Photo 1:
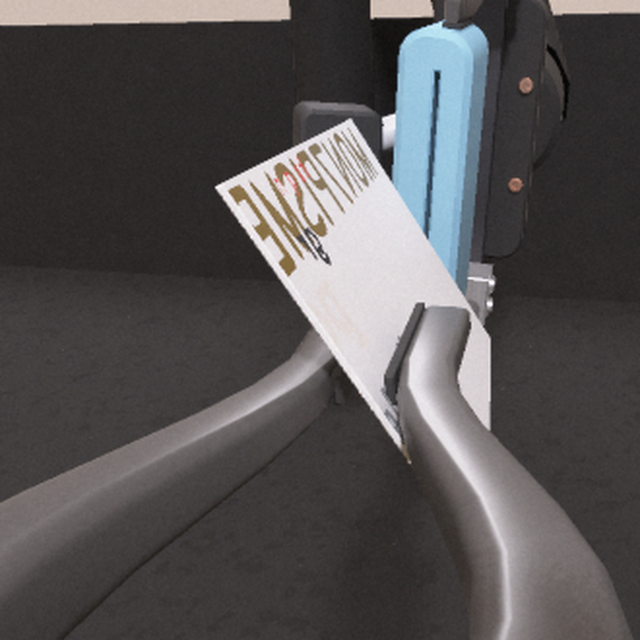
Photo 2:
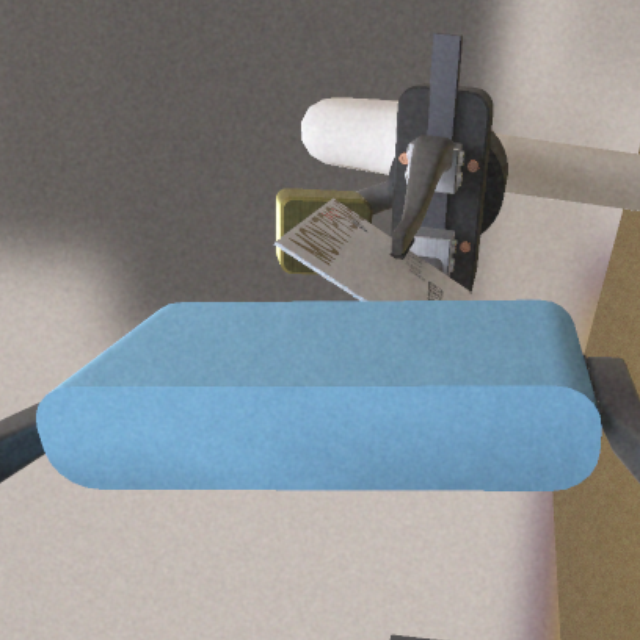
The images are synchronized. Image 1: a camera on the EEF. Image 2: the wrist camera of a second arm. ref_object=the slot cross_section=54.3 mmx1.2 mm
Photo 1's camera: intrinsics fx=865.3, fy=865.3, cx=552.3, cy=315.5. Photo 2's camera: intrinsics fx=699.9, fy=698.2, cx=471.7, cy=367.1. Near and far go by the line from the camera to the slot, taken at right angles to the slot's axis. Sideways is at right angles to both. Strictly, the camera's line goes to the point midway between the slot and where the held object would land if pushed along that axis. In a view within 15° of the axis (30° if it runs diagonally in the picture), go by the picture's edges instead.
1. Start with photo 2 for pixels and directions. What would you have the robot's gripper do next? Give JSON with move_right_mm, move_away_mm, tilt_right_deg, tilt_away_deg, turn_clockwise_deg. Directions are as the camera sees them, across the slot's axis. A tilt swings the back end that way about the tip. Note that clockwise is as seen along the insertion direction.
{"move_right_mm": -3.9, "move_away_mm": -0.6, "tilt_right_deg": 2, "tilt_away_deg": -6, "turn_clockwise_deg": 37}
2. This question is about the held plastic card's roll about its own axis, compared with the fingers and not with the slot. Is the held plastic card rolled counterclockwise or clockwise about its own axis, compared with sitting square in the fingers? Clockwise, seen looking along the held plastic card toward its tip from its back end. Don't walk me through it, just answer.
counterclockwise
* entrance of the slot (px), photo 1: (428, 193)
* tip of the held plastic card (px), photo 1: (422, 234)
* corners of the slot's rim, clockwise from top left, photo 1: (434, 77), (439, 77), (424, 298), (419, 297)
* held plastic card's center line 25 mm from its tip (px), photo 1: (411, 263)
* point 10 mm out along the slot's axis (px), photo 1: (421, 203)
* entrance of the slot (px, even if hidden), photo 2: (348, 343)
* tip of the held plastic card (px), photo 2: (384, 314)
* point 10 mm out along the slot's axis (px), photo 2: (358, 324)
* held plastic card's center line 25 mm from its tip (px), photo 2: (391, 288)
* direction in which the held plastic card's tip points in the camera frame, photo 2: [0.05, 0.33, -0.94]
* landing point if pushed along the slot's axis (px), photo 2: (366, 355)
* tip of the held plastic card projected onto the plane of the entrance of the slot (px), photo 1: (438, 207)
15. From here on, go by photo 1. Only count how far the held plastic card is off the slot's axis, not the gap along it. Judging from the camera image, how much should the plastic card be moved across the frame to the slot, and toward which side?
2.0 mm toward the left
